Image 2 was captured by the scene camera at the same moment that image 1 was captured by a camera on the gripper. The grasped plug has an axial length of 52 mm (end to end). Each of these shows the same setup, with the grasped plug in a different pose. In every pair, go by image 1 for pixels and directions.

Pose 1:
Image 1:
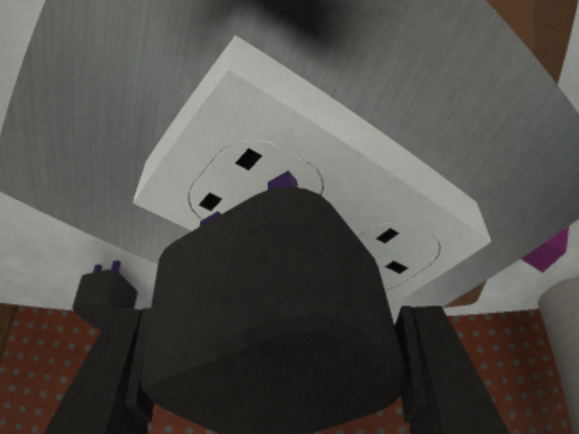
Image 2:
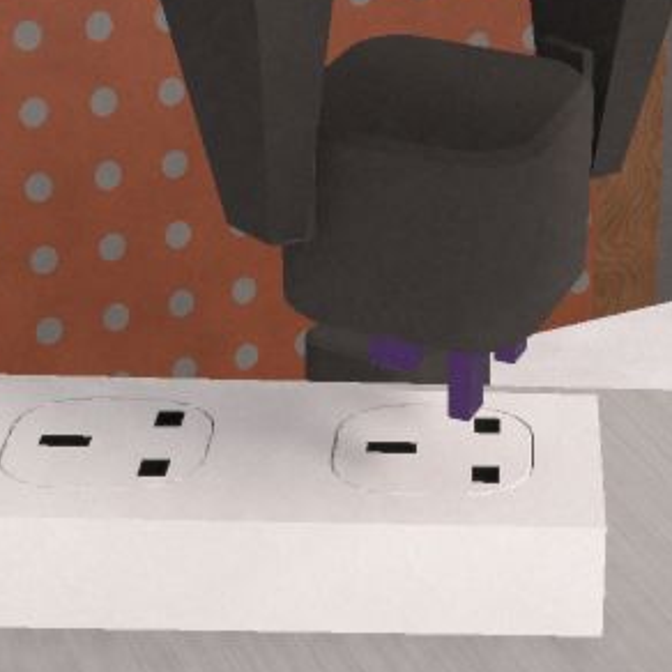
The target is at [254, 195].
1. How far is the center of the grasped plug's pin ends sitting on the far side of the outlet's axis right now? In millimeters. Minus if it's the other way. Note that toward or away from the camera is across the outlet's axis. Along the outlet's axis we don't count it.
-8
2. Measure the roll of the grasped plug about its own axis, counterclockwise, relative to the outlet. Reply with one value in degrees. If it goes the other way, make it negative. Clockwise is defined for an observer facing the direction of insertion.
-20
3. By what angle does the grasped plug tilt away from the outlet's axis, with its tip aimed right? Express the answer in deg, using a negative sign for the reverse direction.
-3
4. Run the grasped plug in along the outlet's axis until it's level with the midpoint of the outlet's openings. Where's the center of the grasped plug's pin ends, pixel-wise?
[269, 176]
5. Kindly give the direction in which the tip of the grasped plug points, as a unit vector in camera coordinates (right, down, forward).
[-0.07, -0.63, 0.77]

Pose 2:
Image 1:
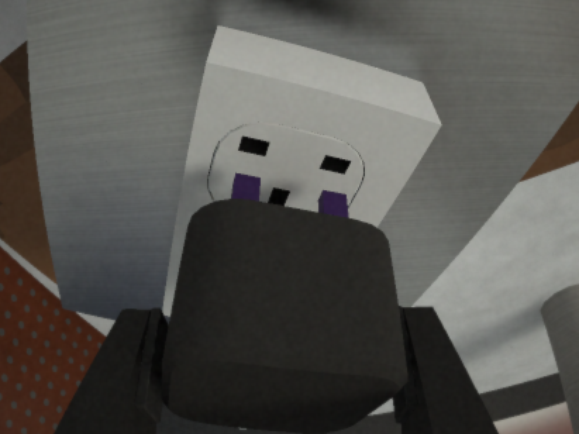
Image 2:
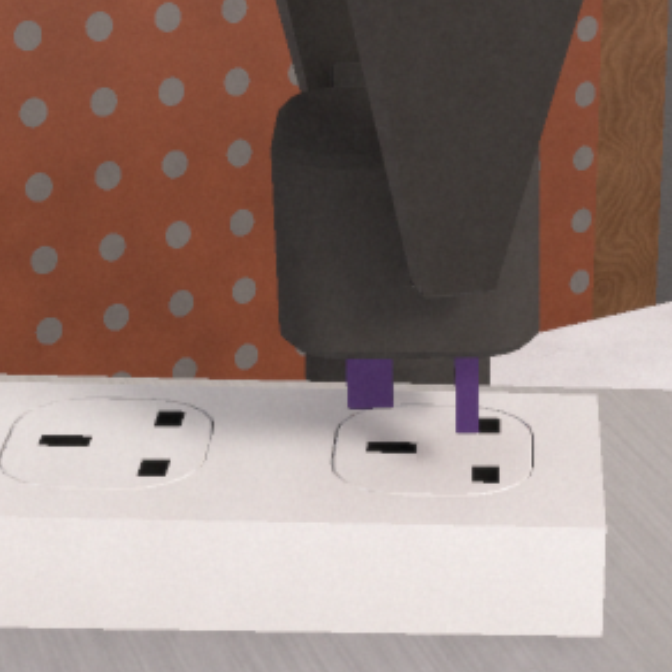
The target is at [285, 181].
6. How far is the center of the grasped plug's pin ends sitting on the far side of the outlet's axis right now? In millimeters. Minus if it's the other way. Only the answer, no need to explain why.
4
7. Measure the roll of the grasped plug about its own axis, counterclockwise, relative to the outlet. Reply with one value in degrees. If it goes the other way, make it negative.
2
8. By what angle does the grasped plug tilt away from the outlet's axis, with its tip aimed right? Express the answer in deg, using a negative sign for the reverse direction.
1
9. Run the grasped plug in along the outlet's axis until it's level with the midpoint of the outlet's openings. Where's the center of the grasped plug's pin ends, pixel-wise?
[281, 190]
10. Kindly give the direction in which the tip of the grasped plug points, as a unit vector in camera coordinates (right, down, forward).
[0.02, -0.72, 0.70]

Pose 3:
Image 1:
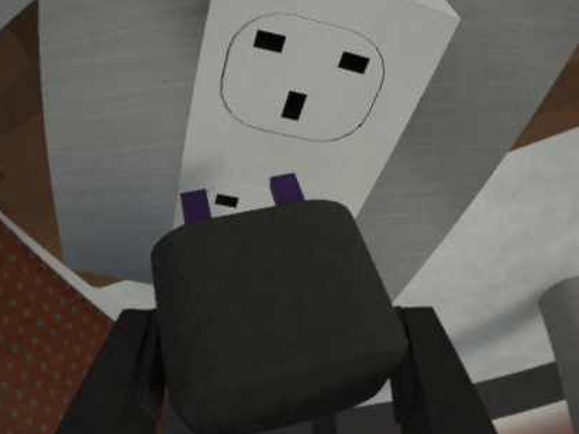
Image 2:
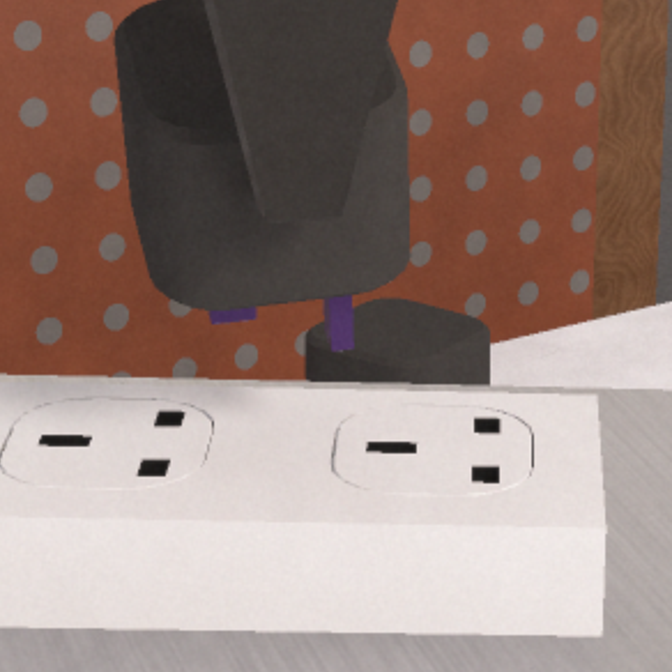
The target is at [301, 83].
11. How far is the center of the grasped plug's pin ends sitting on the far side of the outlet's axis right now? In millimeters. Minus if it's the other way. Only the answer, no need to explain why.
26
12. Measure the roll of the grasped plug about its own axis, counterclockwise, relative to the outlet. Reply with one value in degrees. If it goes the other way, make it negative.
15
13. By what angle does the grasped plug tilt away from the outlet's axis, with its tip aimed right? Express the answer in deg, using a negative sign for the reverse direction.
-15
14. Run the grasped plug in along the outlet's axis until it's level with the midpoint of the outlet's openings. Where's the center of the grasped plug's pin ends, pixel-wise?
[245, 157]
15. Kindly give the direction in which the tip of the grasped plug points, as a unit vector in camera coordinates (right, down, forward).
[-0.26, -0.73, 0.63]

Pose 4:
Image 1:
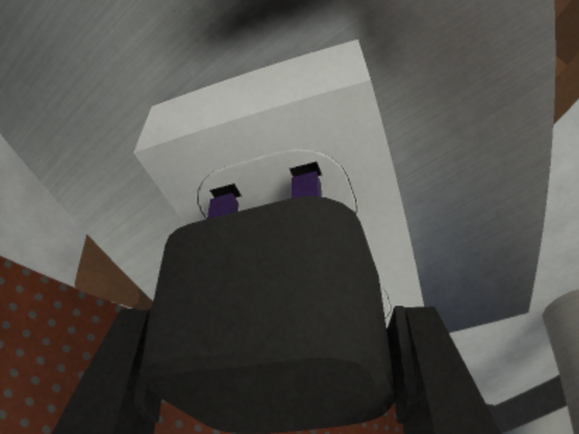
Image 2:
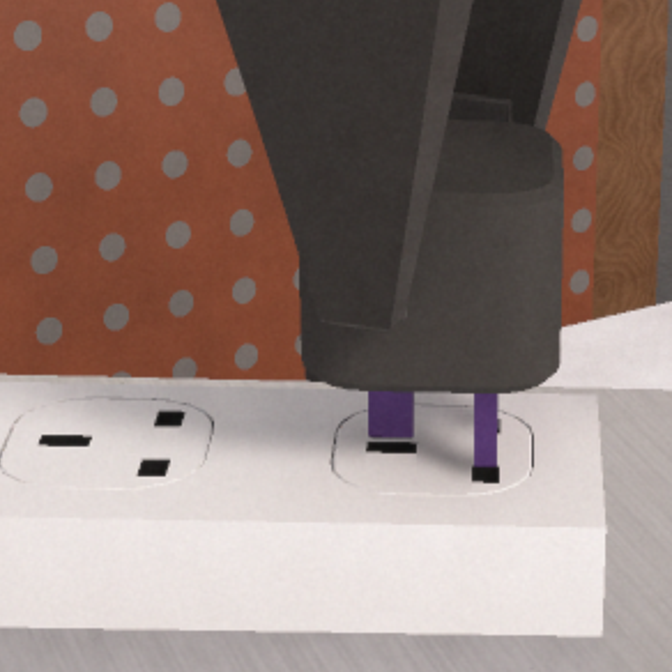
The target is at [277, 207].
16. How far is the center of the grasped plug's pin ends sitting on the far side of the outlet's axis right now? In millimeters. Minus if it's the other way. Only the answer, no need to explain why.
0
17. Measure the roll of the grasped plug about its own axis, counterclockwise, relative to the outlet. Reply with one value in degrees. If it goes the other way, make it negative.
0
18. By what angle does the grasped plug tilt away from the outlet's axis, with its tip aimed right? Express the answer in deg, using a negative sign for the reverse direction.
0
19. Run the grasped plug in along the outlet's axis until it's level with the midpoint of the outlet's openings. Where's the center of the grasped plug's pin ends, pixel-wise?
[277, 207]
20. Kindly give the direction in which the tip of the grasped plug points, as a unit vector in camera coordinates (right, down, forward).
[0.00, -0.71, 0.71]
